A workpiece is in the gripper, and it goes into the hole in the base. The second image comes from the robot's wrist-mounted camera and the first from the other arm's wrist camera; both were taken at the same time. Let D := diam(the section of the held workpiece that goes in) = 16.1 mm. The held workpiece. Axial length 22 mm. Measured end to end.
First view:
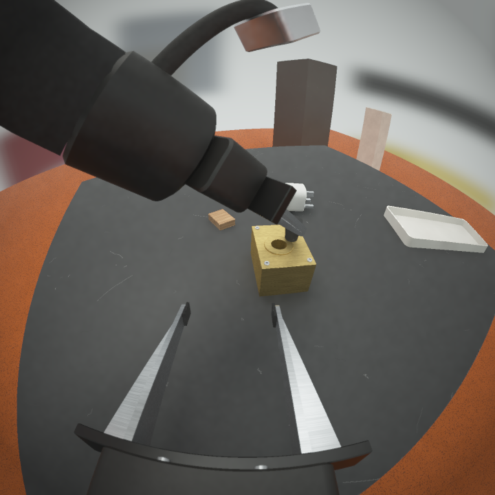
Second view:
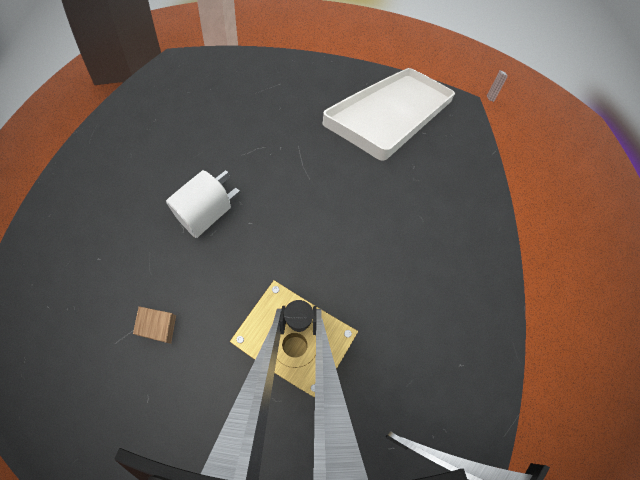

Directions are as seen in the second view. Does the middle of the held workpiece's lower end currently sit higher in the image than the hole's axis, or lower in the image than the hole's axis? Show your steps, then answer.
Leading end at (298, 321), hole at (294, 345)
Gap along the axis ≈ 2.5 mm
Pushed straight in, it lands at (299, 322)
Its miss has a component of 22.6 px toward the top of the picture
Scale that way ≈ 1.49 px/mm
Offset = 22.6 / 1.49 = 15.2 mm
Answer: higher

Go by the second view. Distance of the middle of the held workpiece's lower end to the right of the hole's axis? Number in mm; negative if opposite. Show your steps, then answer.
Leading end at (298, 321), hole at (294, 345)
Gap along the axis ≈ 2.5 mm
Pushed straight in, it lands at (299, 322)
Its miss has a component of 3.6 px right
Scale that way ≈ 1.53 px/mm
Offset = 3.6 / 1.53 = 2.4 mm
Answer: 2.4

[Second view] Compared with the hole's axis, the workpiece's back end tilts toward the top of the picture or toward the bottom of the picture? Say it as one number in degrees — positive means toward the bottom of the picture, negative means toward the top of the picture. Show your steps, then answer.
Leading end at (298, 321)
20 mm back along its center line: (298, 314)
If it were straight, that would be at (298, 315)
The difference has a component of 0.7 px toward the top of the picture
At about 1.66 px/mm, that's 0.7 / 1.66 = 0.4 mm
Its back end leans asin(0.4 / 20) = 1° that way, so its leading end points toward the bottom of the picture
Answer: -1

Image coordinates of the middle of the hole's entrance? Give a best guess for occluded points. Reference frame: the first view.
(278, 244)

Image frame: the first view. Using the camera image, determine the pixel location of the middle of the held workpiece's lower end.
(291, 238)

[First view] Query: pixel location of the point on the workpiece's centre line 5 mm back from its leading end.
(291, 234)

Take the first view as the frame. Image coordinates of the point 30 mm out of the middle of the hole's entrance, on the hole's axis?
(282, 219)

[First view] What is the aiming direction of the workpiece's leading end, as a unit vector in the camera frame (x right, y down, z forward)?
[-0.04, 0.78, 0.62]

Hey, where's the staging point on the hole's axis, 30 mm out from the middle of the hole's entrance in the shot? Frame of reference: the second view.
(293, 339)

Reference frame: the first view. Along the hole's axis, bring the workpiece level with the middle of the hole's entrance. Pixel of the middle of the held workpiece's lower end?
(290, 240)
